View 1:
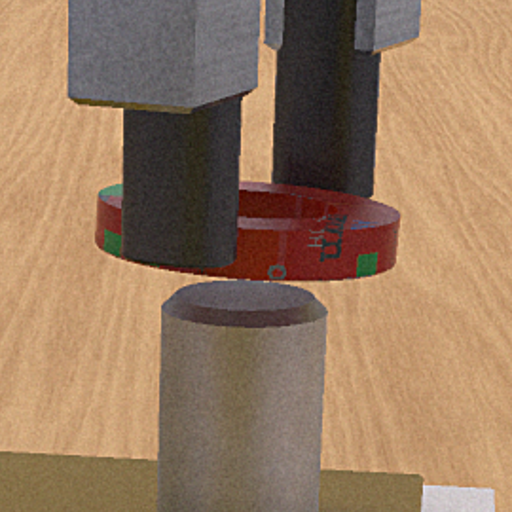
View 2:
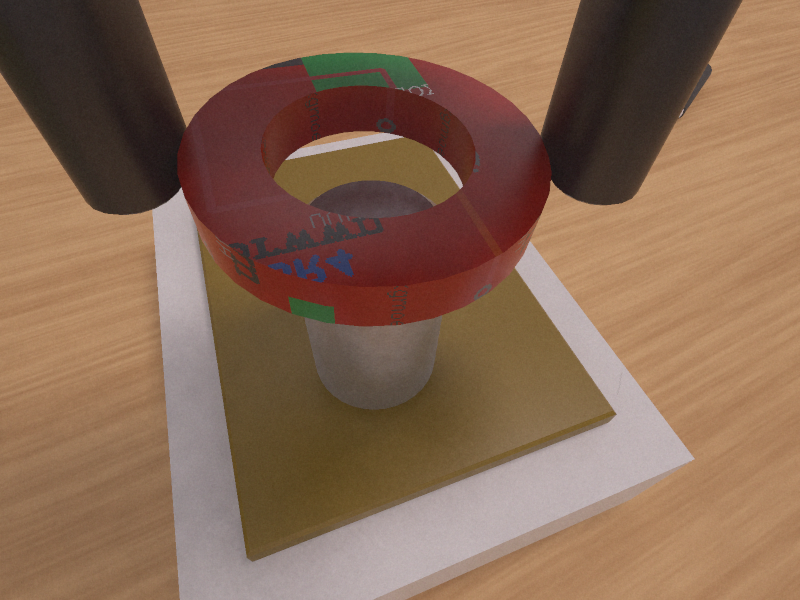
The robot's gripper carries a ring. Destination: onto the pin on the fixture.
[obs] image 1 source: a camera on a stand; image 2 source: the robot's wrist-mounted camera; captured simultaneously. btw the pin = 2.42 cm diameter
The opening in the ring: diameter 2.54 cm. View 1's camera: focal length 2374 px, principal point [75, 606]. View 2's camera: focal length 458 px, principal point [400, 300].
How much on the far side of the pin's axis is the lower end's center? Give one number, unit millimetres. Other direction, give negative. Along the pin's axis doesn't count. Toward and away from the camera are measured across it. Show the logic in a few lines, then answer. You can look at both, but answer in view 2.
View 2: lower end at [369, 188], pin at [371, 225]
View 1: lower end at [244, 252], pin at [244, 294]
Let g be the gap along the axis, d the offset away from view 2's camera, and s the offset to the right in view 2
s ≈ -0.1 mm
In view 2 it looks 4.7 mm out along the axis: 0.73 g + 0.68 d = 4.7
In view 1 it looks -0.2 mm across the axis (right is positive): -0.93 d + 0.37 s = -0.2
Solving: g = 6.3 mm, d = 0.2 mm
=> 0.2
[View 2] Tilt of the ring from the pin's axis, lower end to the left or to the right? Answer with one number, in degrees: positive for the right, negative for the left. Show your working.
Lower end at [369, 188]
10 mm back along its center line: [370, 120]
If it were straight, that would be at [366, 118]
The difference has a component of 3.7 px to the right
At about 8.75 px/mm, that's 3.7 / 8.75 = 0.4 mm
Its top leans asin(0.4 / 10) = 2° that way, so its lower end points to the left
=> -2
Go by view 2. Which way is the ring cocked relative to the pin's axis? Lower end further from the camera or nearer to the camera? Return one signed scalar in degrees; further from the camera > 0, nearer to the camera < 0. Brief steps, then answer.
If it were straight, the ring would be seen about 51° from end-on
It's seen about 49° from end-on
Its top leans 51 - 49 = 2° nearer to the camera, so its lower end points further from the camera
=> 2
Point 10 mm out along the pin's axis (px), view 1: [247, 226]
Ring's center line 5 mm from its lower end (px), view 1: [247, 217]
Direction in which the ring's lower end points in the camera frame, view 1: [-0.06, 0.95, 0.32]
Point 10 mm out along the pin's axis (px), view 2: [369, 165]
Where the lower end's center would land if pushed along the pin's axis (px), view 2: [370, 223]
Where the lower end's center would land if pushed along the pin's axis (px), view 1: [243, 294]
